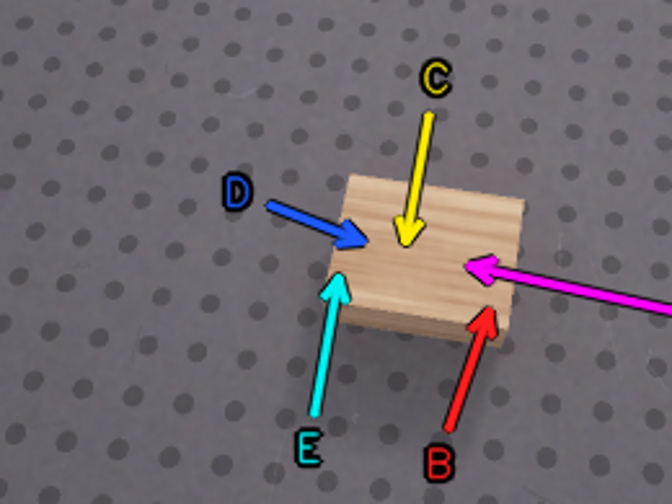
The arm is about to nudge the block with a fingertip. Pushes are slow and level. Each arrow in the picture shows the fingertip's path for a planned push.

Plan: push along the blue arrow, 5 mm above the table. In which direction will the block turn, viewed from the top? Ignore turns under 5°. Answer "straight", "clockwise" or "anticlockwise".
straight
